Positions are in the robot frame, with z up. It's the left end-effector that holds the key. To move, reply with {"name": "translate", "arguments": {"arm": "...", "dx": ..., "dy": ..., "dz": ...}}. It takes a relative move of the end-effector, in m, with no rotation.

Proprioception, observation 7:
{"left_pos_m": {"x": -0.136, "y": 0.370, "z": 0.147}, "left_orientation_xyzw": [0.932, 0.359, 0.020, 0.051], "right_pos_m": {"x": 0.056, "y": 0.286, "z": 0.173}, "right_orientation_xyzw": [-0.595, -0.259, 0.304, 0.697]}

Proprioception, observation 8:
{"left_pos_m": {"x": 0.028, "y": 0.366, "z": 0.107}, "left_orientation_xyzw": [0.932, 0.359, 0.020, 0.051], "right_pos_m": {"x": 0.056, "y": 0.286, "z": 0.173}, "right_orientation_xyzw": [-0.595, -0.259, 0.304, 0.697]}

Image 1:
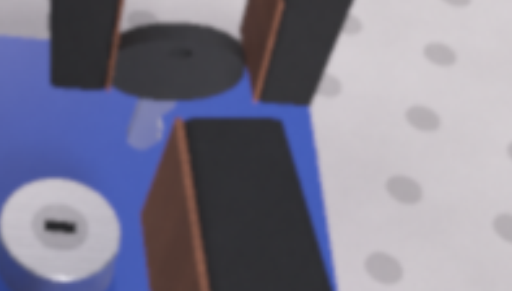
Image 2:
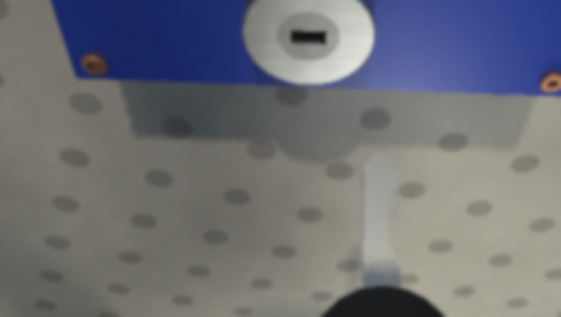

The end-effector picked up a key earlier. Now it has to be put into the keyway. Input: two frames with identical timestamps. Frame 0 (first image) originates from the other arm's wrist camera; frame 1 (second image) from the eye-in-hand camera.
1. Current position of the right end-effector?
{"x": 0.056, "y": 0.286, "z": 0.173}
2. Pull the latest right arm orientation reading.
[-0.595, -0.259, 0.304, 0.697]
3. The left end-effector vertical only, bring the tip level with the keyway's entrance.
{"name": "translate", "arguments": {"arm": "left", "dx": 0.000, "dy": 0.000, "dz": -0.030}}
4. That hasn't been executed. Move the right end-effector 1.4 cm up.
{"name": "translate", "arguments": {"arm": "right", "dx": 0.000, "dy": 0.000, "dz": 0.014}}
